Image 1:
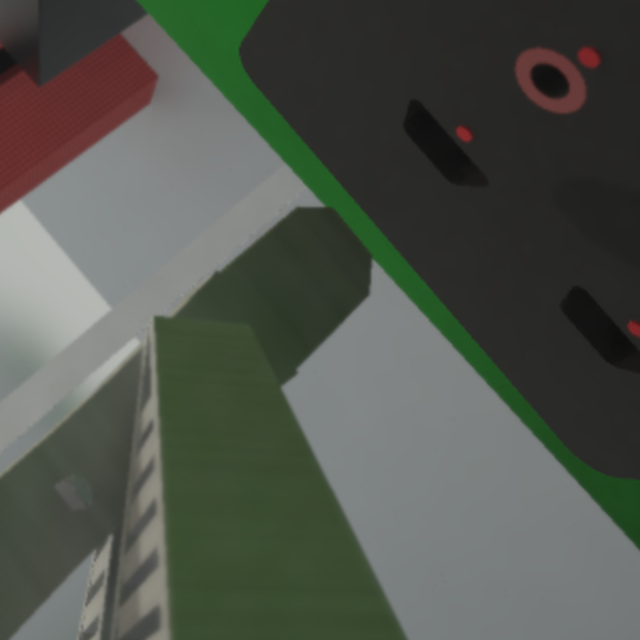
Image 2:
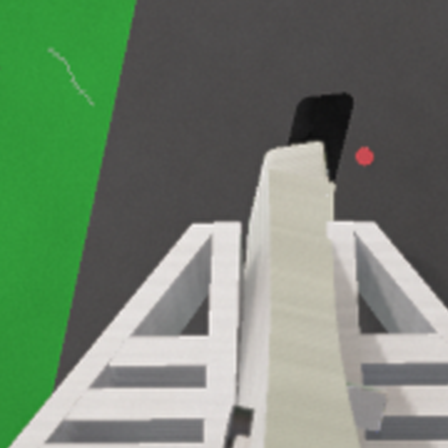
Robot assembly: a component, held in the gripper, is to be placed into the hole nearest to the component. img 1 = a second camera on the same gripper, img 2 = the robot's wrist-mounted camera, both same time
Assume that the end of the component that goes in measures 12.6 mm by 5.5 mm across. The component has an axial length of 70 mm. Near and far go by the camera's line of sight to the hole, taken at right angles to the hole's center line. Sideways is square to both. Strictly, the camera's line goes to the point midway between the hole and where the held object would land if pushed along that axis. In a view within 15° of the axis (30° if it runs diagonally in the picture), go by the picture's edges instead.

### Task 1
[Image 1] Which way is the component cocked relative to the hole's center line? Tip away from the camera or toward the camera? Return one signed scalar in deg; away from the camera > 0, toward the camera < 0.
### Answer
13

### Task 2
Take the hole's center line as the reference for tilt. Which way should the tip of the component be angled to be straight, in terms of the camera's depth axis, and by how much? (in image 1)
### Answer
Toward the camera, 13°

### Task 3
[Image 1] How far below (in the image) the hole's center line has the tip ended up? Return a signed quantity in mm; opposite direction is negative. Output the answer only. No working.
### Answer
0.1
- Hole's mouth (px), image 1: (439, 148)
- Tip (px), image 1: (345, 236)
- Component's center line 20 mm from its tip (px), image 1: (233, 339)
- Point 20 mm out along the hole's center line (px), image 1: (330, 248)
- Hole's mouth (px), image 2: (316, 141)
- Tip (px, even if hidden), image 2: (283, 182)
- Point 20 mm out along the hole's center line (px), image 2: (279, 188)
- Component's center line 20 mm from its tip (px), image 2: (284, 254)
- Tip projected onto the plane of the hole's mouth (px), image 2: (315, 142)
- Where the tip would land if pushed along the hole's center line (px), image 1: (439, 149)

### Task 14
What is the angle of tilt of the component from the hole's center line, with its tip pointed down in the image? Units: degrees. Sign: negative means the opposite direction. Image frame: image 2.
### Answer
-2

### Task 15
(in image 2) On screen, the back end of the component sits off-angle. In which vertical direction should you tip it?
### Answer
Up
